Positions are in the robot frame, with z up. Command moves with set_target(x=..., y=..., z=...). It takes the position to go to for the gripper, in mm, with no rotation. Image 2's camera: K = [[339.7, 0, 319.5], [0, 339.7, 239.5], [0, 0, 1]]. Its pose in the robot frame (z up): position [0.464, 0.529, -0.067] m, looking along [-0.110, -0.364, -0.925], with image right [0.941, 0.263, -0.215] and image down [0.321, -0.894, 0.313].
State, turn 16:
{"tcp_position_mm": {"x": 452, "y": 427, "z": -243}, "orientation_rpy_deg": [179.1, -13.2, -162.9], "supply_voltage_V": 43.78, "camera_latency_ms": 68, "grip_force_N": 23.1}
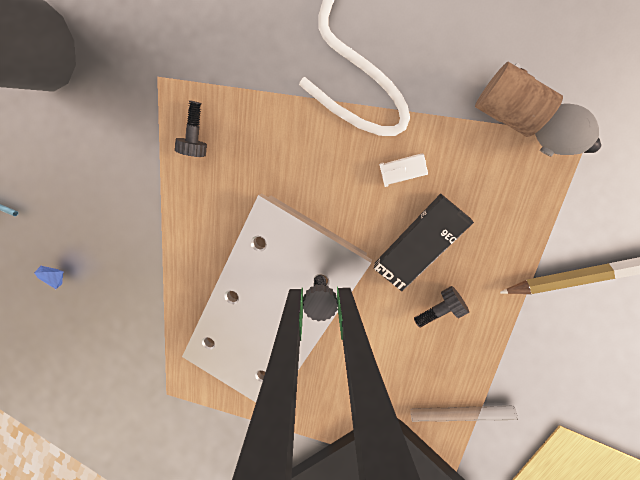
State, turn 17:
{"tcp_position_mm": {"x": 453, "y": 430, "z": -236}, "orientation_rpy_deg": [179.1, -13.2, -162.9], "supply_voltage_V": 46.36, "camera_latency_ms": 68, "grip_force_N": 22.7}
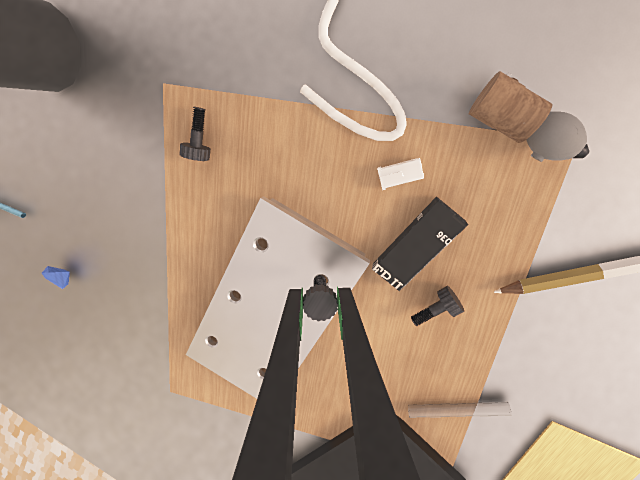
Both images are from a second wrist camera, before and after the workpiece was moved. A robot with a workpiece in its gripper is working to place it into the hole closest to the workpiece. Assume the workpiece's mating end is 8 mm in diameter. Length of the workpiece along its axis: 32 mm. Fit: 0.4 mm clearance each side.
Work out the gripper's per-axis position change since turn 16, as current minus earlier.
{"x": 1, "y": 3, "z": 7}
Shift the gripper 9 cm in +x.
set_target(x=543, y=430, z=-236)
